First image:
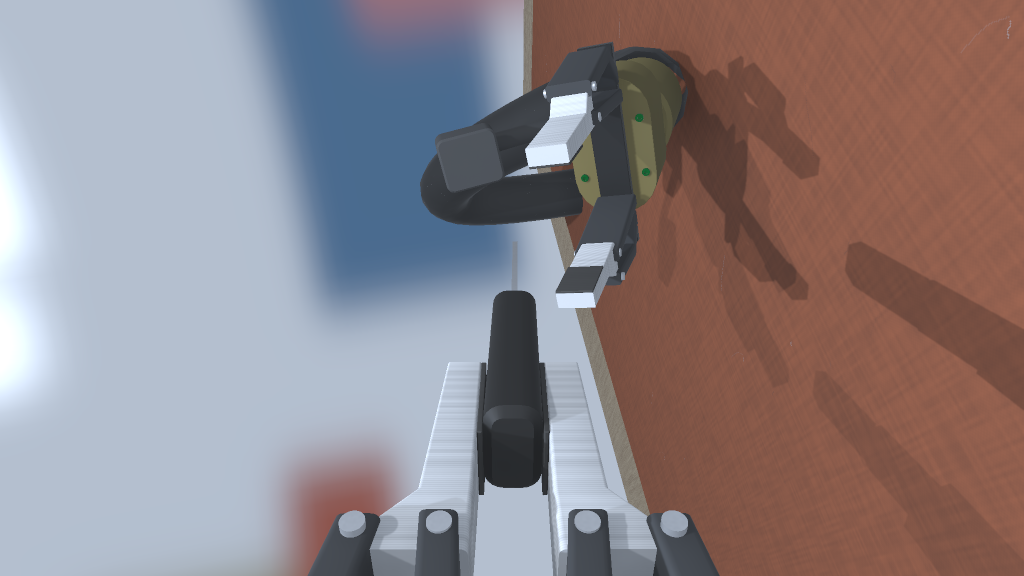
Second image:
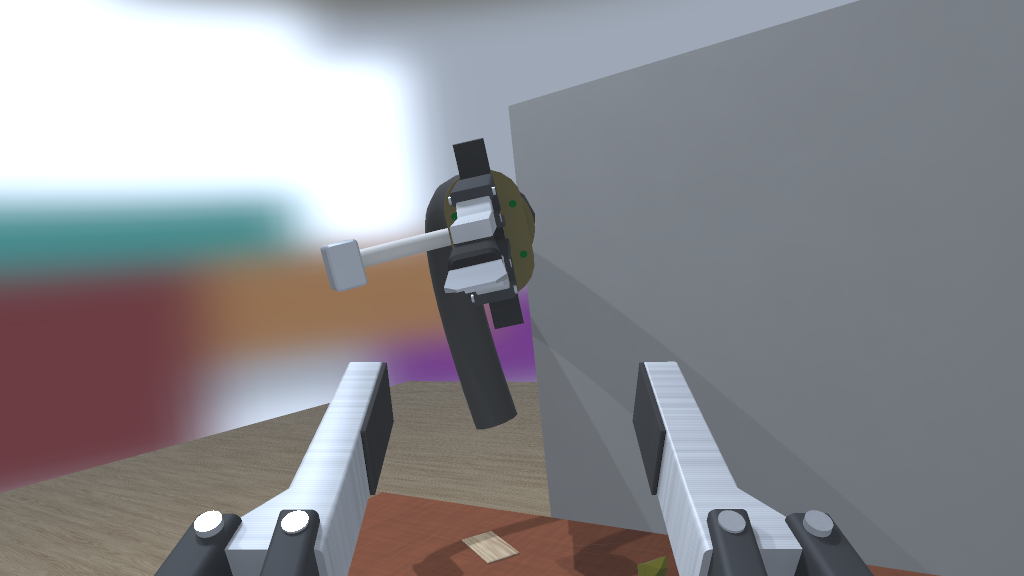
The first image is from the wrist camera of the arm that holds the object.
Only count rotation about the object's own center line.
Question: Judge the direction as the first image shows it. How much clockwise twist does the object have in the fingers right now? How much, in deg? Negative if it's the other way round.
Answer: 0
